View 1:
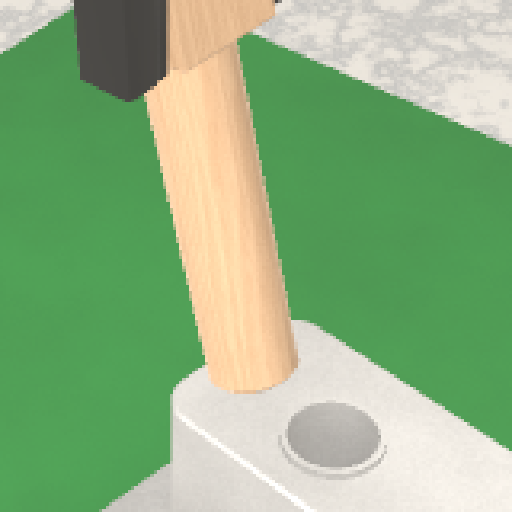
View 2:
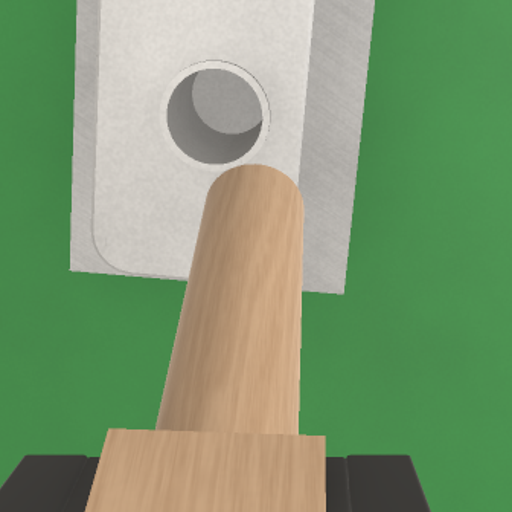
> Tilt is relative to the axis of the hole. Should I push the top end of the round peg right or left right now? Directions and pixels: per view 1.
Right
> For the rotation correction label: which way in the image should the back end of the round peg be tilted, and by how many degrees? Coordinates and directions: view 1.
Right, 12.7°
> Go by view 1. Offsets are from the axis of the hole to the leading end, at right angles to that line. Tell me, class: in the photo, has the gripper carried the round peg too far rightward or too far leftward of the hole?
It has carried it too far leftward.
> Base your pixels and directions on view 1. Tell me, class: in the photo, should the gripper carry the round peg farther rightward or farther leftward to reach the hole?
It should carry it farther rightward.
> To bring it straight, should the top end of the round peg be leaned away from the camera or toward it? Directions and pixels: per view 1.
Lean it 9.9 degrees toward the camera.
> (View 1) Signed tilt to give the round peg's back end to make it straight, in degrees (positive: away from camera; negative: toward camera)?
-9.9°
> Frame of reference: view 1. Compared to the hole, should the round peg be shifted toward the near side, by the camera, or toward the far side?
Toward the near side, 1 mm.
